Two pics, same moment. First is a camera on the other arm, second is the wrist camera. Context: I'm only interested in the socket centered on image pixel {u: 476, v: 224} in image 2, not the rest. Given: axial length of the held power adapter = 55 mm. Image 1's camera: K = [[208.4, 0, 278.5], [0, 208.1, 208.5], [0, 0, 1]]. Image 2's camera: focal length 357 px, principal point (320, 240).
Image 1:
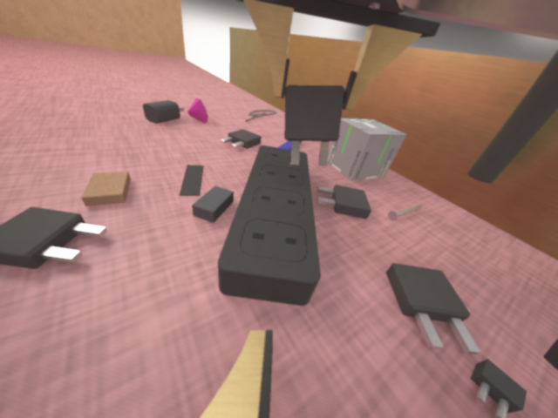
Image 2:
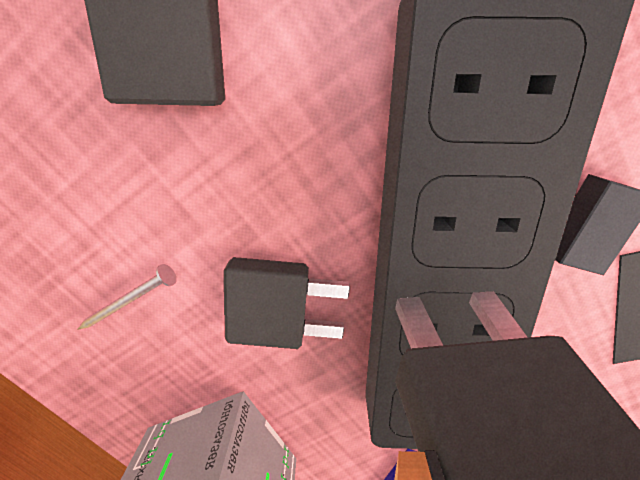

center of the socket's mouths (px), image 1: (279, 200)
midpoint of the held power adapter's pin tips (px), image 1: (308, 165)
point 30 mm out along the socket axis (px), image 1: (285, 168)
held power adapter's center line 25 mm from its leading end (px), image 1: (311, 131)
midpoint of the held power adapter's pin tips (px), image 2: (443, 298)
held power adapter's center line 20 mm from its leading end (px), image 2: (477, 358)
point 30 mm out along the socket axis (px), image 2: (518, 263)
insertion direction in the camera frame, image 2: [0.02, -0.40, 0.92]
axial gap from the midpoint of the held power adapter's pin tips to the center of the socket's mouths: 30.3 mm
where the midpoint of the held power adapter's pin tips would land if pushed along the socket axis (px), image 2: (418, 252)
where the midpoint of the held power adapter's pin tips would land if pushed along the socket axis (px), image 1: (300, 196)
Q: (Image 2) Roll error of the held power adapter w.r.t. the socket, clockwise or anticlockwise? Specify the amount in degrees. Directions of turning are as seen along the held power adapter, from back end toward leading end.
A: 0.0 degrees
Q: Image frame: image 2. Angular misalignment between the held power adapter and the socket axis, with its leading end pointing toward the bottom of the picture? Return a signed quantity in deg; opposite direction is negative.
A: -12.8
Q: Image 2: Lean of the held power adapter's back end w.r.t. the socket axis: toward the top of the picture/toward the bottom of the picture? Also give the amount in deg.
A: 12.8 degrees down
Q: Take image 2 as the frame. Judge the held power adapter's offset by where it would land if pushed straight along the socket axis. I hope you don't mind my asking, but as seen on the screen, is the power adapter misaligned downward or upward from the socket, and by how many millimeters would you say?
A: Downward, 11.1 mm
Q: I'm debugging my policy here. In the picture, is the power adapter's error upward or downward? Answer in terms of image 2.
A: Downward
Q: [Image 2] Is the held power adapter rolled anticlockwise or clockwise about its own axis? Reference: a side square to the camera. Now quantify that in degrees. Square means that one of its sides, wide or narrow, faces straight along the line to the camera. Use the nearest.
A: 32.4 degrees clockwise
